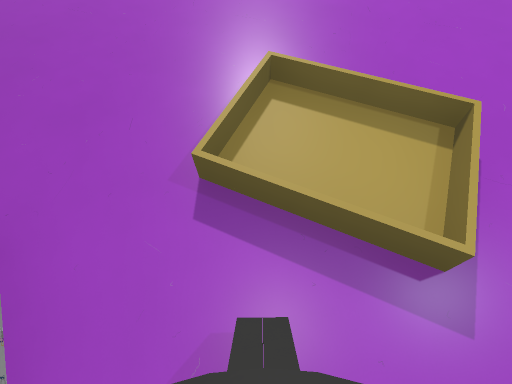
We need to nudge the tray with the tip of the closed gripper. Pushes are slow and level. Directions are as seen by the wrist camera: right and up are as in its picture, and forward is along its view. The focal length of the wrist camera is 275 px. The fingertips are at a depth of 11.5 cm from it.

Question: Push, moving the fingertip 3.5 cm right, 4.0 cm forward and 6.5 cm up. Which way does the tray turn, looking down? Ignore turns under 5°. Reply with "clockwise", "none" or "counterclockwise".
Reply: none

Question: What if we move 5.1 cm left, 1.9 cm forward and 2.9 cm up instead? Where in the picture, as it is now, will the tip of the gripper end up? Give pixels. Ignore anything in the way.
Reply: (157, 254)

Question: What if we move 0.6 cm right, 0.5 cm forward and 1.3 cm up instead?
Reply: (276, 297)

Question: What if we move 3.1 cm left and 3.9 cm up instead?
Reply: (188, 238)

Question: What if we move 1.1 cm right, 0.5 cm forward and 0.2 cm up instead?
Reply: (288, 322)
